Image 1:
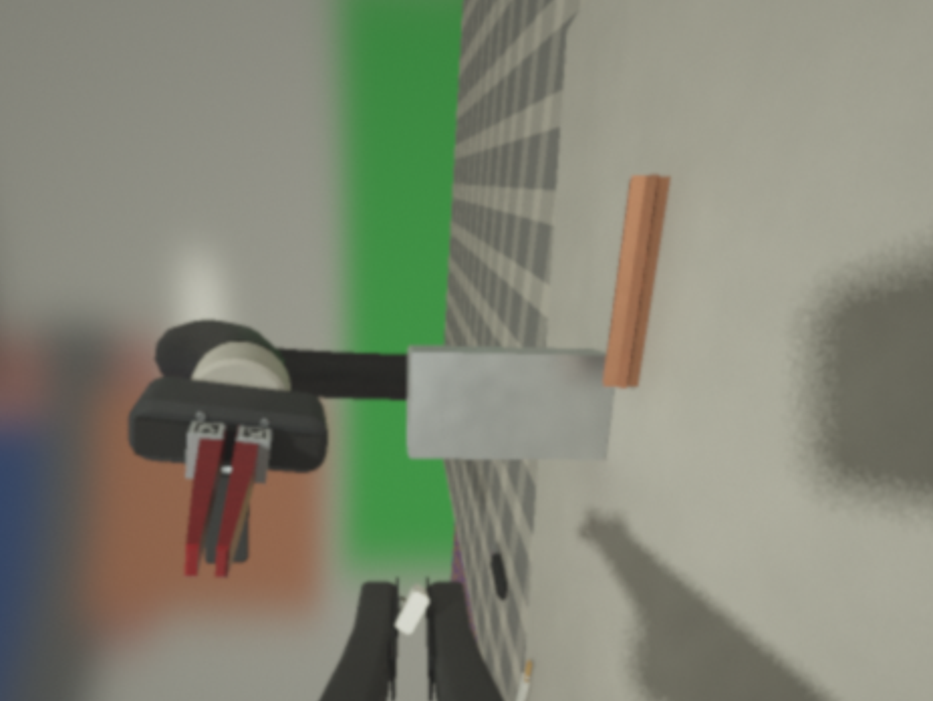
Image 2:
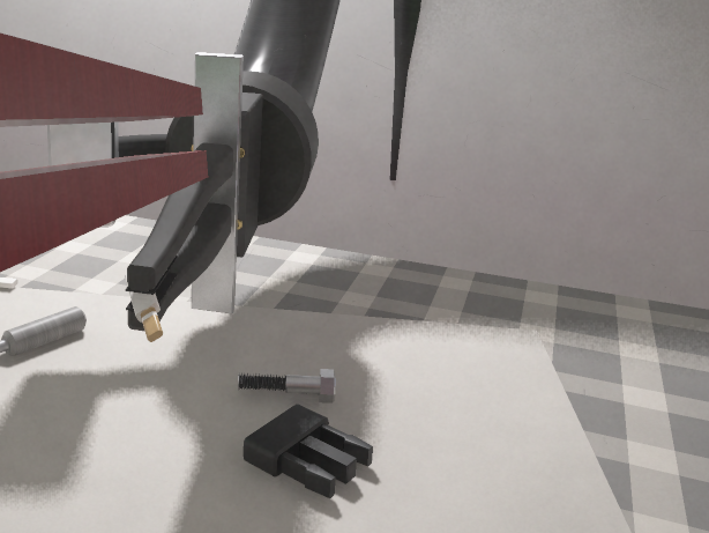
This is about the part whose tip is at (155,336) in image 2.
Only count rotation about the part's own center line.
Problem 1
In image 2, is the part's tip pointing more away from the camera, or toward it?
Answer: toward
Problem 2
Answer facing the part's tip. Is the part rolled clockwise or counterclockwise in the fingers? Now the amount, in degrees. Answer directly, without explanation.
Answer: 30° counterclockwise
